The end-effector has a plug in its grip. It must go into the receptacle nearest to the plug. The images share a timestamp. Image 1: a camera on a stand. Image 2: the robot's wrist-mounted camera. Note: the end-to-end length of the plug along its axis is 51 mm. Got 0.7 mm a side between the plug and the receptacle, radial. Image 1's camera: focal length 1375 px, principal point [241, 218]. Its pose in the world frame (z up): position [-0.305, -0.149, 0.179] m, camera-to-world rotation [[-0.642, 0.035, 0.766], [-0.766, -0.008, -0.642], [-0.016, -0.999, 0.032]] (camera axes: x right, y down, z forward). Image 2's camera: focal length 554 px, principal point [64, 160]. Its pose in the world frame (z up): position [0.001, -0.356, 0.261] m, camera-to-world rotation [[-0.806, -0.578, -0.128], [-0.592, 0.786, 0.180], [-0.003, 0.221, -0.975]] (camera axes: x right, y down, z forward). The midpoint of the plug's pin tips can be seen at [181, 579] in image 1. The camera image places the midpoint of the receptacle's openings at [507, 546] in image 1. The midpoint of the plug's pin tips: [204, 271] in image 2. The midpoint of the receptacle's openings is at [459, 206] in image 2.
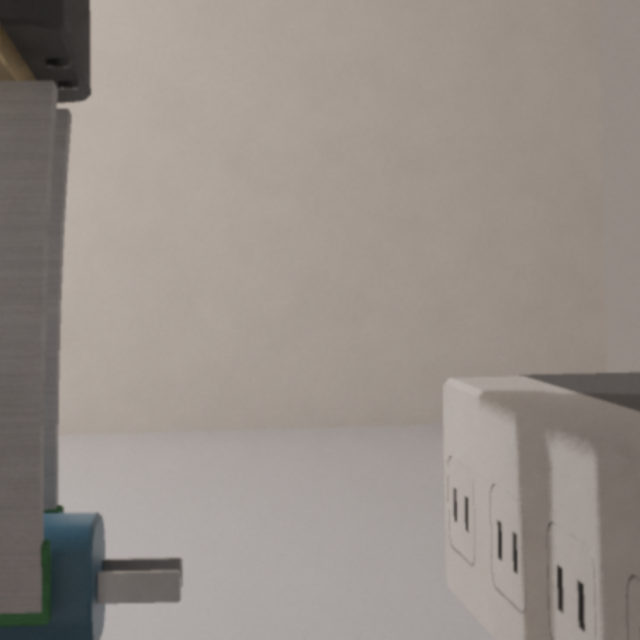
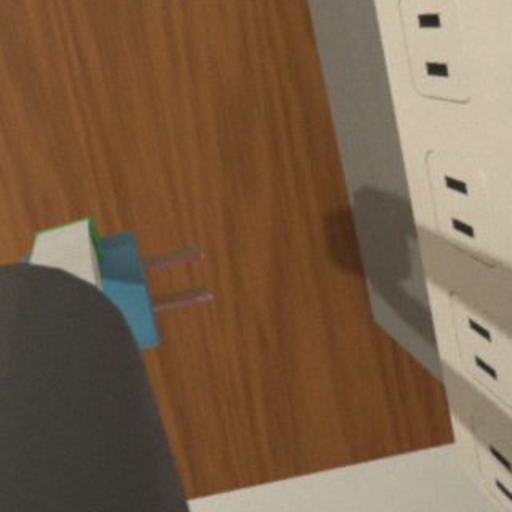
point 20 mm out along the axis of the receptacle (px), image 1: [415, 549]
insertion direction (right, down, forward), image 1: [1.00, -0.01, 0.06]
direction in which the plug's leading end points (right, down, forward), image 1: [1.00, -0.02, 0.01]
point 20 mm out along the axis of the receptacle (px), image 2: [386, 227]
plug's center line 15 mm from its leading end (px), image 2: [153, 283]
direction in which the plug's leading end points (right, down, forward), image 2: [0.97, -0.24, -0.06]
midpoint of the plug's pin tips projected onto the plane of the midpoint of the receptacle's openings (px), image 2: [447, 202]
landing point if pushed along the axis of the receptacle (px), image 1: [508, 569]

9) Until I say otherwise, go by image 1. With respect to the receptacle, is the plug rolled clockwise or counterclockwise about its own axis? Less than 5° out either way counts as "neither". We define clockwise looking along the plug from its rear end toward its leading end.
neither

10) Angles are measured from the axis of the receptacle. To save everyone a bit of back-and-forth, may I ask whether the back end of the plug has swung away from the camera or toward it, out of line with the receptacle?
Away

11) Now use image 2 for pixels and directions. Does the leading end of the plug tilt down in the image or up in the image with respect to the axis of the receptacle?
down

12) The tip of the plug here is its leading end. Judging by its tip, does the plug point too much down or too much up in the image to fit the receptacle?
down

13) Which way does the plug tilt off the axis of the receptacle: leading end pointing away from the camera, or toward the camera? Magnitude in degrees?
1° away

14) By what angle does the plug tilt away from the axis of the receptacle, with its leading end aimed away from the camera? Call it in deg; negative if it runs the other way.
+1
